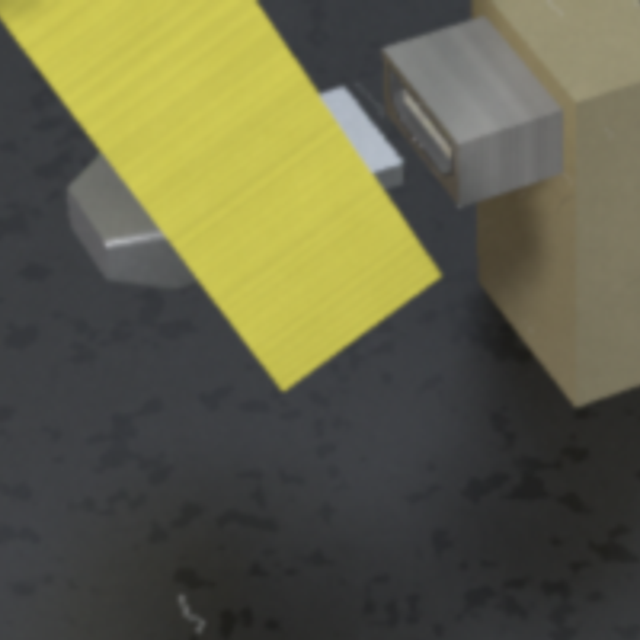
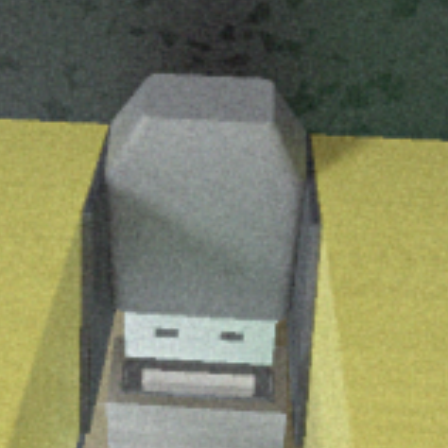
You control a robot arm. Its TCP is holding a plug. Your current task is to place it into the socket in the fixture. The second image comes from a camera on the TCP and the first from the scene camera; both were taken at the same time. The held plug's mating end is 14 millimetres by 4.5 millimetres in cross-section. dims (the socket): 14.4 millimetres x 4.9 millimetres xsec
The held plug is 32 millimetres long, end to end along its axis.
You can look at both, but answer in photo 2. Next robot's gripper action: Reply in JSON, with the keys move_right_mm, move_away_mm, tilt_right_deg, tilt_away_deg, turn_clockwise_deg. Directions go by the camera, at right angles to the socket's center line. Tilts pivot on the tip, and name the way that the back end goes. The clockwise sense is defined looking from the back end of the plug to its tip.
{"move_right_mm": 0.0, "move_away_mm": 0.1, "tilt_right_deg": 0, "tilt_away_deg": 0, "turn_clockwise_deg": 0}
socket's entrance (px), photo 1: [421, 127]
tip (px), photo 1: [375, 141]
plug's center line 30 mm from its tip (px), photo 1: [107, 228]
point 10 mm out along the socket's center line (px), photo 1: [333, 156]
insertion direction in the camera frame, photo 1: [0.90, -0.34, 0.28]
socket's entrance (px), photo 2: [198, 373]
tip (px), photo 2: [199, 343]
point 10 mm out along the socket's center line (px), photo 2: [200, 311]
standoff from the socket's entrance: 5 mm
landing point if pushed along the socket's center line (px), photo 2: [198, 374]
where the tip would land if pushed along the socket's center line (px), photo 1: [421, 126]
